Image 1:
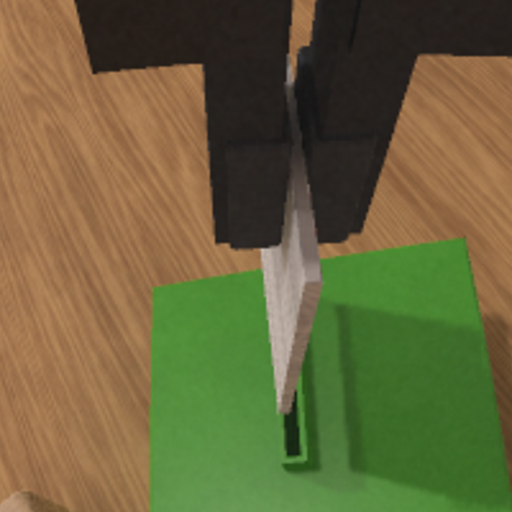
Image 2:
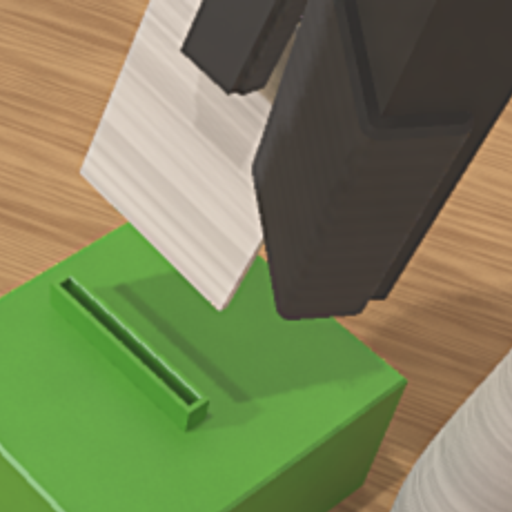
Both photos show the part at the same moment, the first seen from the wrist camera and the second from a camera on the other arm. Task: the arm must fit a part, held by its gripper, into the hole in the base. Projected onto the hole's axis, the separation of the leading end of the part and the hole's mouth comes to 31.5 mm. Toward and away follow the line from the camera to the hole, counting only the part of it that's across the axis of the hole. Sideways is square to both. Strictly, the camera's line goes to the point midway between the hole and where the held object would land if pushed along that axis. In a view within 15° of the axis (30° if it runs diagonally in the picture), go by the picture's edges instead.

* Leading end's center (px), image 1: (272, 308)
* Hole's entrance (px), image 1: (287, 366)
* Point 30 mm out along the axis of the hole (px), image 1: (258, 313)
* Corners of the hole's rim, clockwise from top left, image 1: (275, 286), (288, 284), (300, 455), (286, 457)
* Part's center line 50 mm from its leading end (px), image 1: (284, 188)
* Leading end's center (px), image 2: (151, 239)
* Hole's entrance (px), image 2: (127, 339)
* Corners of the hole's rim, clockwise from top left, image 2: (59, 283), (70, 277), (200, 398), (189, 405)
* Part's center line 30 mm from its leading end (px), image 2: (205, 129)
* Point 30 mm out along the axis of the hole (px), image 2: (139, 250)
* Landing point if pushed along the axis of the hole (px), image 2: (138, 332)
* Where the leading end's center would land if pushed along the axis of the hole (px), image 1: (300, 364)

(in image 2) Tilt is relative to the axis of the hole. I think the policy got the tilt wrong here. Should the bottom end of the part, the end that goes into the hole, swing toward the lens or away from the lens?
away

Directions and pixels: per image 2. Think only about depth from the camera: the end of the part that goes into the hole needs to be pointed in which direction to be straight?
Away from the camera

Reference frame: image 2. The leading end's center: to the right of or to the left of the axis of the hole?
Right

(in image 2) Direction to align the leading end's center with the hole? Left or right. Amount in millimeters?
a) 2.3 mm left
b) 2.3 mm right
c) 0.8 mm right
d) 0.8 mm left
a

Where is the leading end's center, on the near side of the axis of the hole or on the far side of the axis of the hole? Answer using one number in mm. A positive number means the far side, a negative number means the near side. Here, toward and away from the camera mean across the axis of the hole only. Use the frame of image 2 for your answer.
2.4

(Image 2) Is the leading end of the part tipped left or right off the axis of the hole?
Left

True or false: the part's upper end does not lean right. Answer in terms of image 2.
false
